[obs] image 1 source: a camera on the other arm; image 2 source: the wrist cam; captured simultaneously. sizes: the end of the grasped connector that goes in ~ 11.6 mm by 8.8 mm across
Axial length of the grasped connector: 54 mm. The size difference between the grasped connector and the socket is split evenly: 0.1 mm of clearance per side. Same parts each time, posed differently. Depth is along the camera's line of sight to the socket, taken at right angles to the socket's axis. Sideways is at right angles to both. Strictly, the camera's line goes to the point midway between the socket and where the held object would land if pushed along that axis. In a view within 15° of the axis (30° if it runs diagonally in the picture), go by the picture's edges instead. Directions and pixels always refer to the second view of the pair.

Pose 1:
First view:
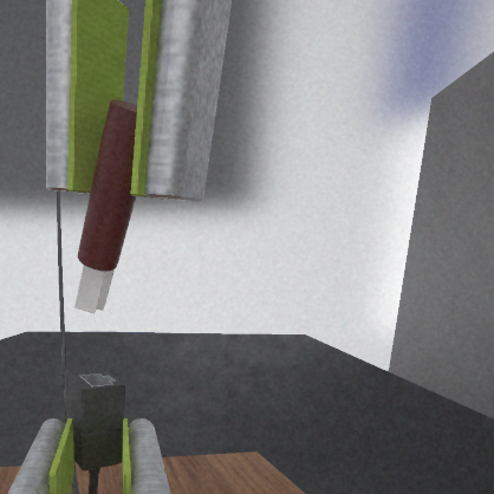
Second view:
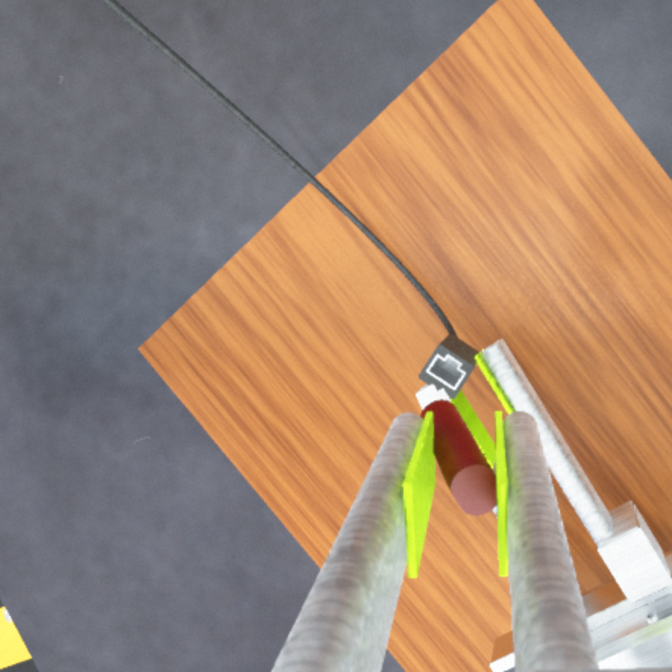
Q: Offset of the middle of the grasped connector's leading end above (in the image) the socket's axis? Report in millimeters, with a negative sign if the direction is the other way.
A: -4.4

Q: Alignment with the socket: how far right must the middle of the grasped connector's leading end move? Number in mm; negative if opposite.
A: 0.7

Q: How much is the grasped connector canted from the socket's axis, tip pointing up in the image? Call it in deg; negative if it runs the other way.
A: 10

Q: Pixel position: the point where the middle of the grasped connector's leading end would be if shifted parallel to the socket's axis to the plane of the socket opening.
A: (444, 383)

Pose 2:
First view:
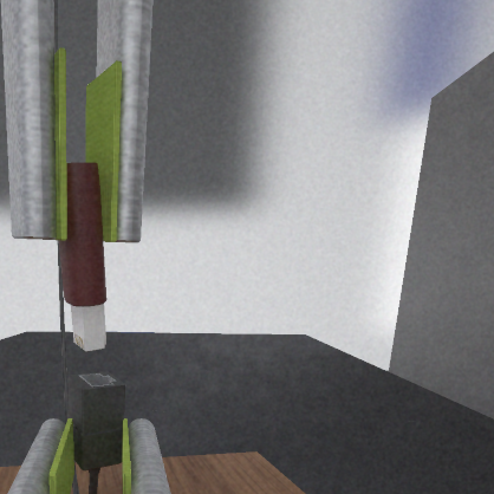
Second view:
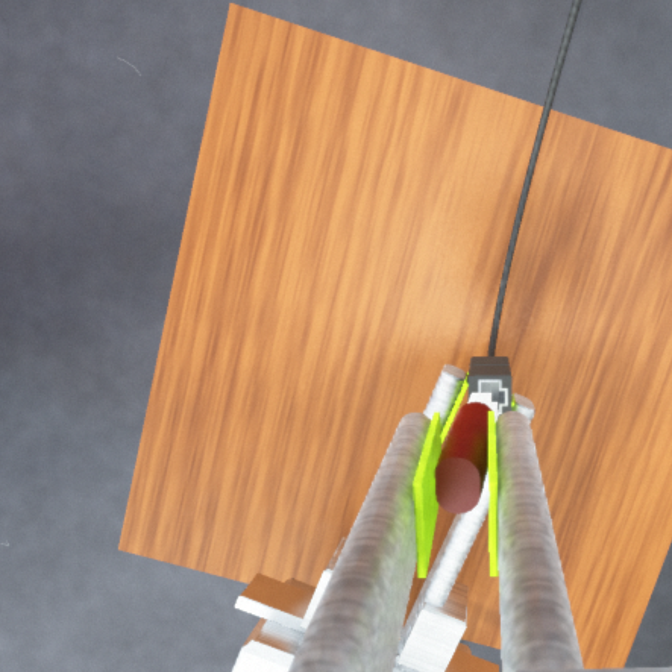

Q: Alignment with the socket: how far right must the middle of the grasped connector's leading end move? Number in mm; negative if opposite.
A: 2.8

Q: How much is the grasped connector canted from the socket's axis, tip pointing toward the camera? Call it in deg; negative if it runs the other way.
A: 2

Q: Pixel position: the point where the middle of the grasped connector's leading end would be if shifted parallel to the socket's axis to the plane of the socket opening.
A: (482, 397)

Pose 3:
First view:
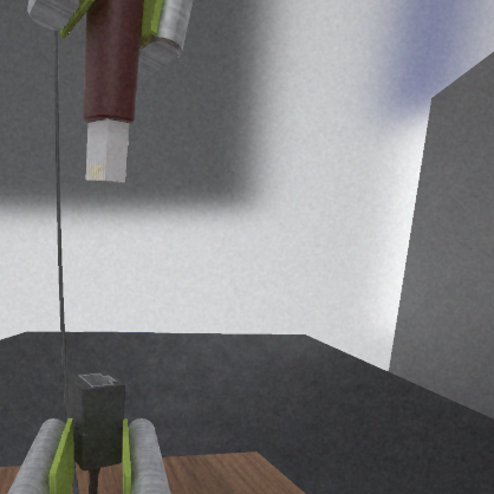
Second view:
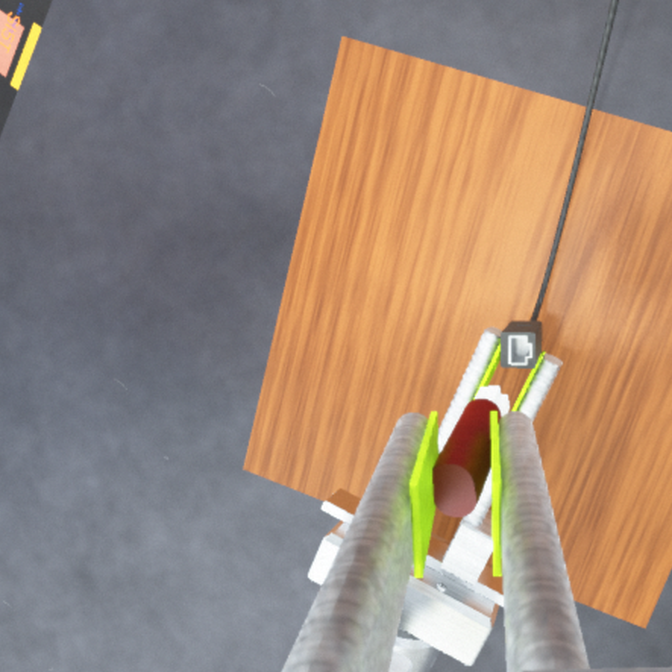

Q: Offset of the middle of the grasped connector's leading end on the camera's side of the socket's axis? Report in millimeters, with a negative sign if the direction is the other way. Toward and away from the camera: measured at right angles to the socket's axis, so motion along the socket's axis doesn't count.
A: -3.2

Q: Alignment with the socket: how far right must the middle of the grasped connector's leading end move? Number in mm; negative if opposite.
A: -1.9

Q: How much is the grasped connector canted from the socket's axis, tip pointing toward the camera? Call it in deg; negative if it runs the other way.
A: 6

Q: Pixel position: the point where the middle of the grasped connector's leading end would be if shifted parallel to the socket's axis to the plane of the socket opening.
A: (518, 358)

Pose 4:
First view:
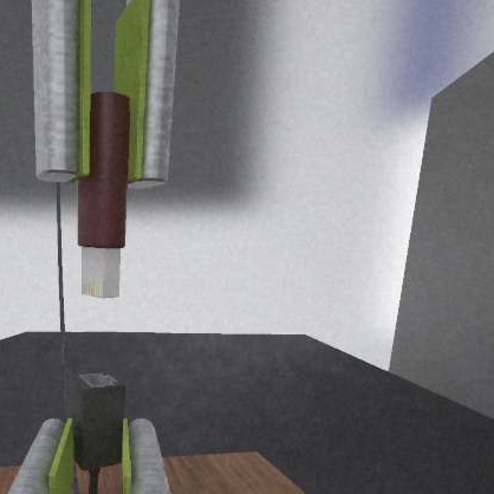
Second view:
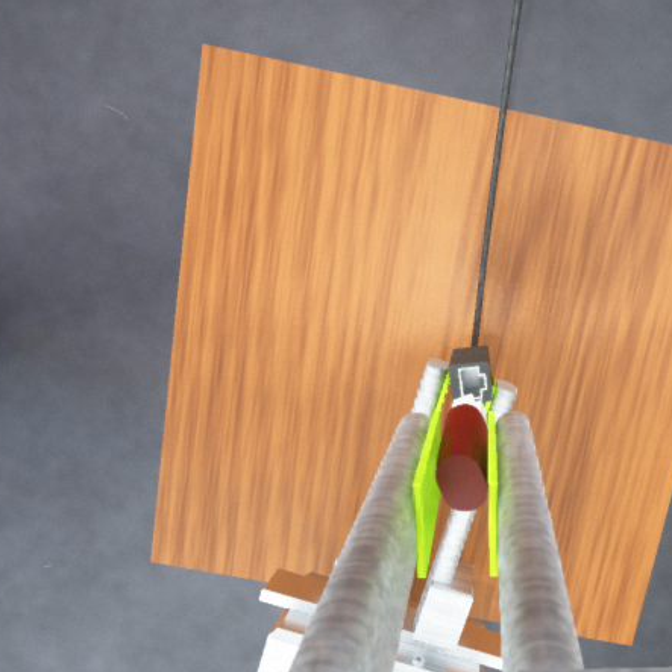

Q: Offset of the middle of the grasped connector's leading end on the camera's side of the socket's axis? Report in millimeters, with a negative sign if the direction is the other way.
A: -1.5

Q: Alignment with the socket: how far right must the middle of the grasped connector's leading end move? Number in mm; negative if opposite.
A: -0.5

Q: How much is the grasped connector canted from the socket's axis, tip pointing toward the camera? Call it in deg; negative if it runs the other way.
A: 0

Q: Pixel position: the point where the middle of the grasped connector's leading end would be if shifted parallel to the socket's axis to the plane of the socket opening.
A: (471, 387)

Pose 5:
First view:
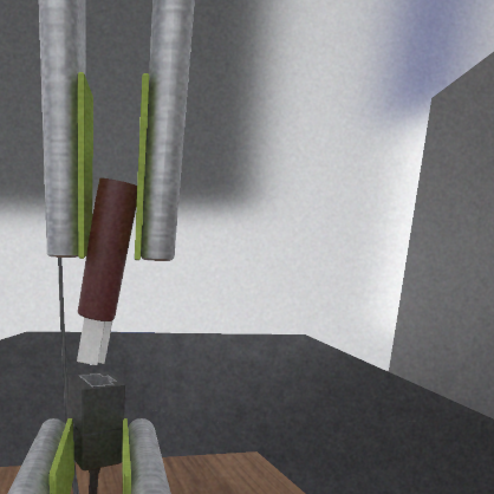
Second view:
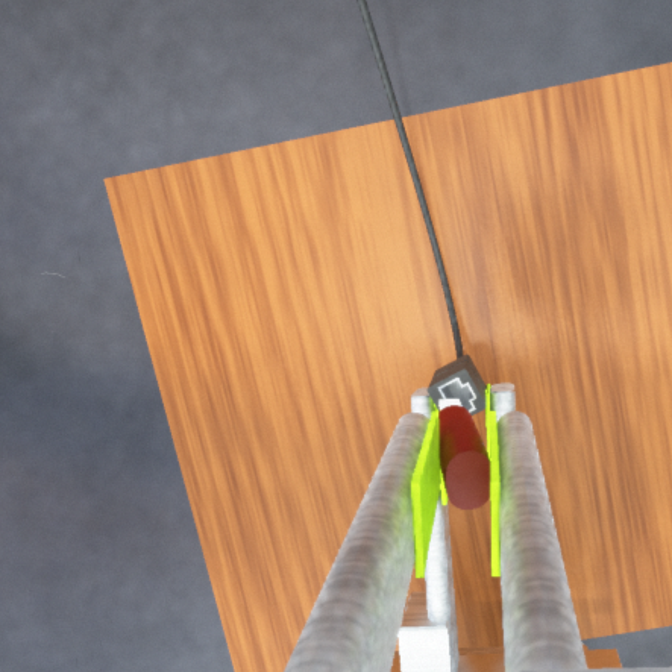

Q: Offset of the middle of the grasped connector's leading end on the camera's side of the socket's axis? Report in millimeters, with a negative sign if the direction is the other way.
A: -4.0

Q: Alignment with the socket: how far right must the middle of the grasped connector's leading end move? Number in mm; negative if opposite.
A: 1.4

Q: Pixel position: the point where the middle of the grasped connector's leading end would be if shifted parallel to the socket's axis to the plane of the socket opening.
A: (450, 408)

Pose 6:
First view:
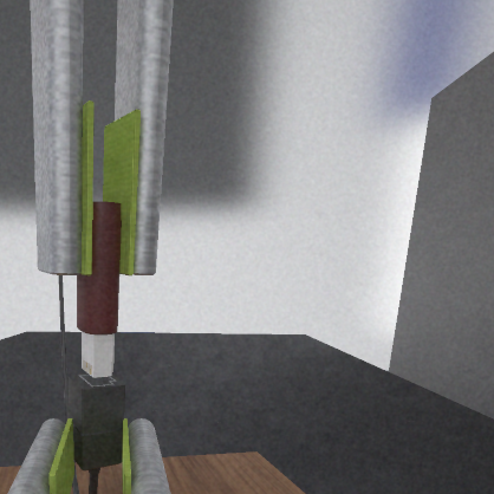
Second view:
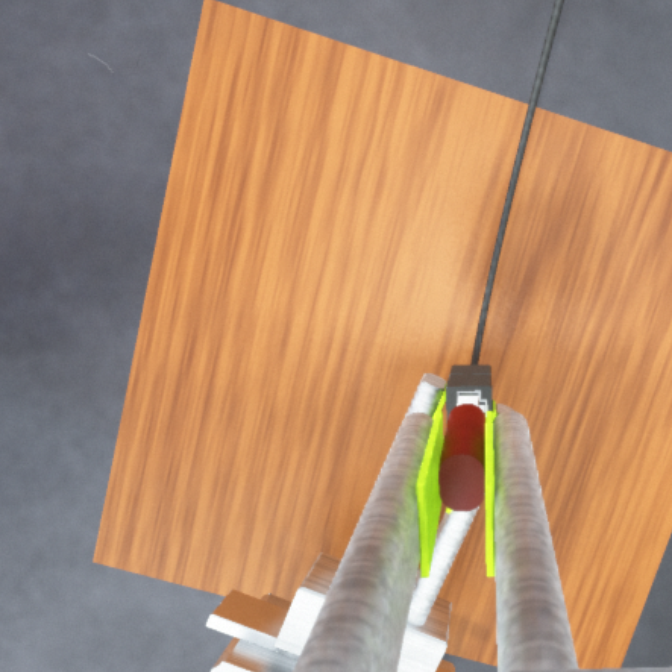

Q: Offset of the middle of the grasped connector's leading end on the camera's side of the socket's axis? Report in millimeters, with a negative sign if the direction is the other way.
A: 0.0

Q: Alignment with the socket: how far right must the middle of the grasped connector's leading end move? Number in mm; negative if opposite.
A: 0.0

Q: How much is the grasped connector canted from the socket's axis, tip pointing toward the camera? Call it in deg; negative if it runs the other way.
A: 0

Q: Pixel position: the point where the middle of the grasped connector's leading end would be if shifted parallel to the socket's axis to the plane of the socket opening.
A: (469, 409)
